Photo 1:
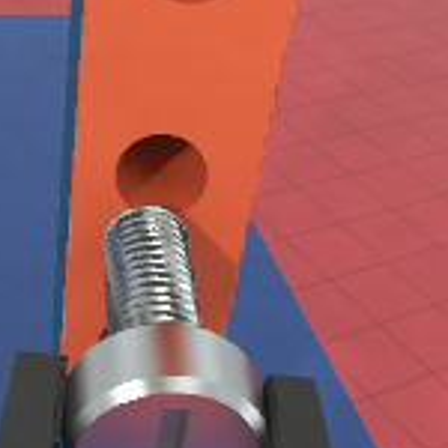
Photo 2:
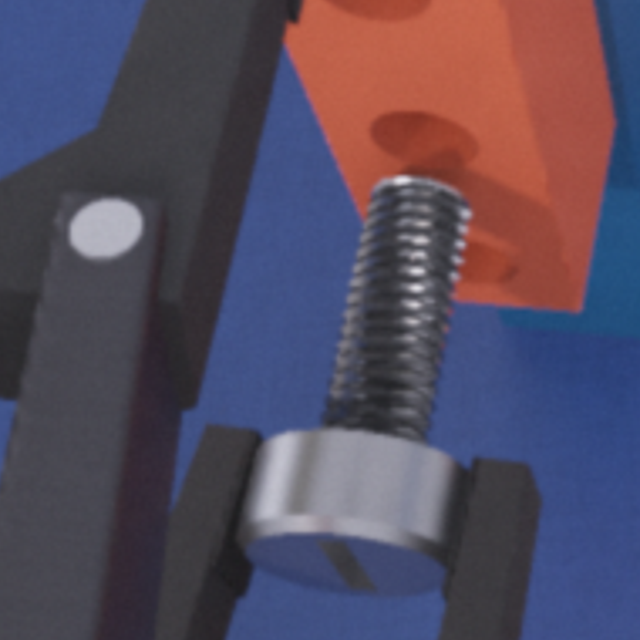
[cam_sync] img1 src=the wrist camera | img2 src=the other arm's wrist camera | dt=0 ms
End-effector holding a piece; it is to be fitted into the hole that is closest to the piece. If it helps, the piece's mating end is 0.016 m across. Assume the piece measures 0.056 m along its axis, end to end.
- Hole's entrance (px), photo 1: [161, 176]
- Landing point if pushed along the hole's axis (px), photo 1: [145, 227]
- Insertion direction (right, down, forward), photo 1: [-0.02, -0.71, 0.70]
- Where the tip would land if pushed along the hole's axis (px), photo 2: [427, 176]
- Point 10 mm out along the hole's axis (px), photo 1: [162, 207]
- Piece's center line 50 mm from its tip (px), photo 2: [356, 523]

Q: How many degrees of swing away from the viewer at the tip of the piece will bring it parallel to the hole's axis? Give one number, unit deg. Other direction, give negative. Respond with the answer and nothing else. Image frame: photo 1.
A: 1
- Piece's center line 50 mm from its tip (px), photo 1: [164, 432]
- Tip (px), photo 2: [421, 198]
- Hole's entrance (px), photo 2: [424, 140]

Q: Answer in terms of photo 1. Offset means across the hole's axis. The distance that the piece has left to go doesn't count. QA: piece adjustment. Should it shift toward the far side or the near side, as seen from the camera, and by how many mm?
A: Near side, 10.6 mm

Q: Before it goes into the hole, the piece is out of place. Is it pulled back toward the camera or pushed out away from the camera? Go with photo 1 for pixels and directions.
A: Pushed out

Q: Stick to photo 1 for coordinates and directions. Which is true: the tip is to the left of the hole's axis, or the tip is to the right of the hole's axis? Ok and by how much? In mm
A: Left, 3.2 mm

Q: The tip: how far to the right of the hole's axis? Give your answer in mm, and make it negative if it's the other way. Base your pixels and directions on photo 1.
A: -3.2
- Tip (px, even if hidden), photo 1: [145, 239]
